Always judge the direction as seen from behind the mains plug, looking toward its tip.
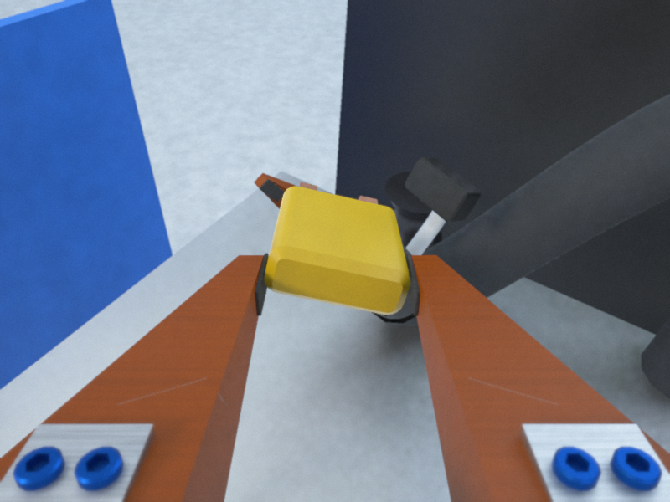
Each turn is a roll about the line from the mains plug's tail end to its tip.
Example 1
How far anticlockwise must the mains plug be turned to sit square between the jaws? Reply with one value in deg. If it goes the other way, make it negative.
14

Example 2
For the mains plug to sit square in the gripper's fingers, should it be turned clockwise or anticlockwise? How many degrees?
anticlockwise, 14 deg
